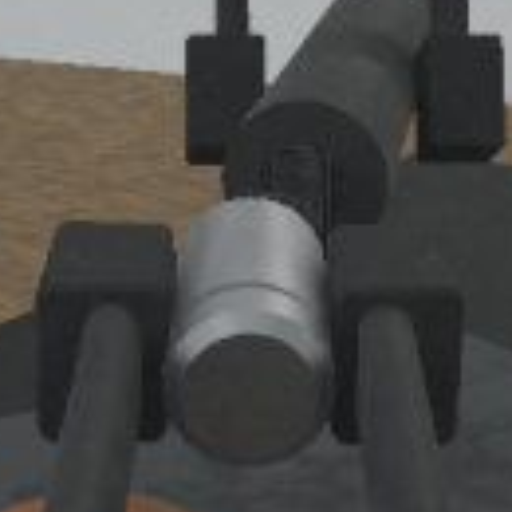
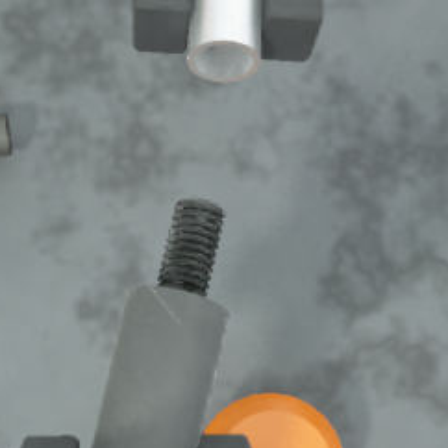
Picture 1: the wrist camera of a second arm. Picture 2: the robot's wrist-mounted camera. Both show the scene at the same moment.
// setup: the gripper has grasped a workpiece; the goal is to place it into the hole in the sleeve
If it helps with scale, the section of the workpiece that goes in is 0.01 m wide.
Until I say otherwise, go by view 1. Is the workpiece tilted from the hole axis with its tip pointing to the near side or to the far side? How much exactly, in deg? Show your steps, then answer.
Tip at x=276, y=236
50 mm back along its center line: x=339, y=112
If it were straight, that would be at x=272, y=107
The difference has a component of 3.6 px to the far side
At about 7.16 px/mm, that's 3.6 / 7.16 = 0.5 mm
Its back end leans asin(0.5 / 50) = 1° that way, so its tip points to the near side
=> Near side, 1°
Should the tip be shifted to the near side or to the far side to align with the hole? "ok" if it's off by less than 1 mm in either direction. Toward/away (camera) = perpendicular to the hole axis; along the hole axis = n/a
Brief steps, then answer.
View 1: tip at x=276, y=236, hole at x=250, y=267
View 2: tip at x=200, y=208, hole at x=223, y=62
Let g be the gap along the axis, d the offset away from view 1's camera, and s the offset to the right in view 1
s ≈ 2.6 mm
In view 1 it looks 3.3 mm out along the axis: 0.36 g - 0.93 d + 0.02 s = 3.3
In view 2 it looks 25.5 mm out along the axis: 0.85 g + 0.52 d - 0.05 s = 25.5
Solving: g = 26.1 mm, d = 6.6 mm
=> Near side
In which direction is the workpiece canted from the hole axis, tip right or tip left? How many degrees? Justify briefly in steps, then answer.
Tip at x=276, y=236
50 mm back along its center line: x=339, y=112
If it were straight, that would be at x=272, y=107
The difference has a component of 66.3 px right
At about 7.45 px/mm, that's 66.3 / 7.45 = 8.9 mm
Its back end leans asin(8.9 / 50) = 10° that way, so its tip points left
=> Left, 10°
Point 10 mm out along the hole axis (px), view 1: x=250, y=230
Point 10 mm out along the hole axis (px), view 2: x=221, y=112
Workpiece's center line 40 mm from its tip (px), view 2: x=153, y=409
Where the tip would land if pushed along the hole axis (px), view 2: x=206, y=80
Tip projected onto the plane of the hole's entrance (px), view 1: x=278, y=332
